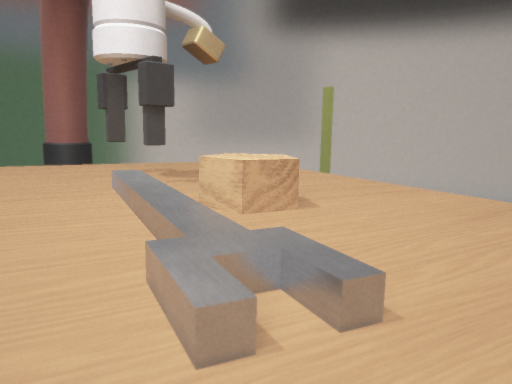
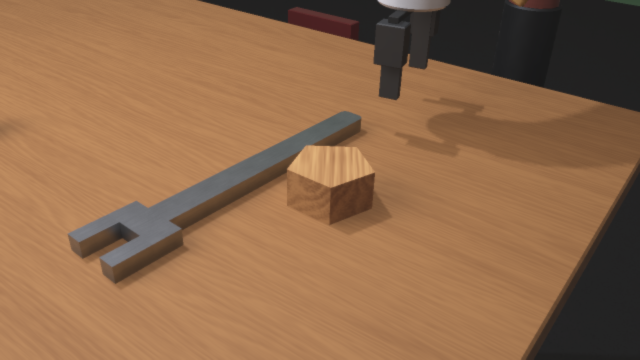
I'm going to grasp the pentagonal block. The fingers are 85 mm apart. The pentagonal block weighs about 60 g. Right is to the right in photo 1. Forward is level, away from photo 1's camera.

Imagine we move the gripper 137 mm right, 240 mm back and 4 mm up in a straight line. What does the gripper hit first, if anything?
Nothing
